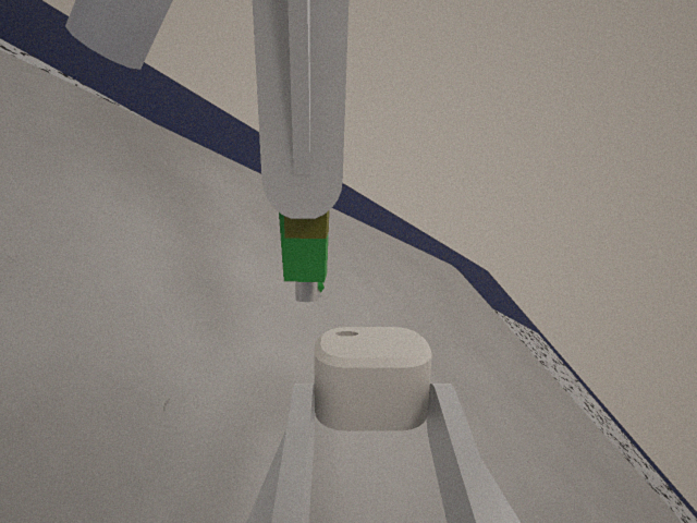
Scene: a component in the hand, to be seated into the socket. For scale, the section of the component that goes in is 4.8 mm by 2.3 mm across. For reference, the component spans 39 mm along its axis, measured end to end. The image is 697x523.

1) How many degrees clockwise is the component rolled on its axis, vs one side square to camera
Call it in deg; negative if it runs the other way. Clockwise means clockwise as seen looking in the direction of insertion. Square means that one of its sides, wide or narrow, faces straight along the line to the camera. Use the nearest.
7.7

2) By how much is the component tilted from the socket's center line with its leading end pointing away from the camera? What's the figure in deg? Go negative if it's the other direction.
0.0

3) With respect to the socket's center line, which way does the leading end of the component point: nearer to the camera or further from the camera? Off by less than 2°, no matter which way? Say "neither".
neither

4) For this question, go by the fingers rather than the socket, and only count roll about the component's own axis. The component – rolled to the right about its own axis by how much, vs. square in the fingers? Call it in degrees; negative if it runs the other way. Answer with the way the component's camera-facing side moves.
-3.4
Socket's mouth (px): (346, 333)
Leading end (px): (306, 300)
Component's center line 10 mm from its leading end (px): (305, 255)
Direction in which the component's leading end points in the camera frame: [-0.01, 0.96, 0.28]
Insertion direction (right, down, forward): [-0.01, 0.96, 0.28]
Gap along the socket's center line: 7.9 mm
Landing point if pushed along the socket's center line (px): (306, 333)
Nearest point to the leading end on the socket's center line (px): (347, 300)
